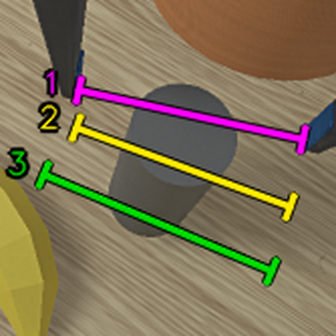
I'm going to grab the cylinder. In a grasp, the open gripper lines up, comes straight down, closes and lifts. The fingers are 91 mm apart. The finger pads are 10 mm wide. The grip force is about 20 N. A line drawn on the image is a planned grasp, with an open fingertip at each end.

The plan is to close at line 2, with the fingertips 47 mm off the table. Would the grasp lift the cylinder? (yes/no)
yes
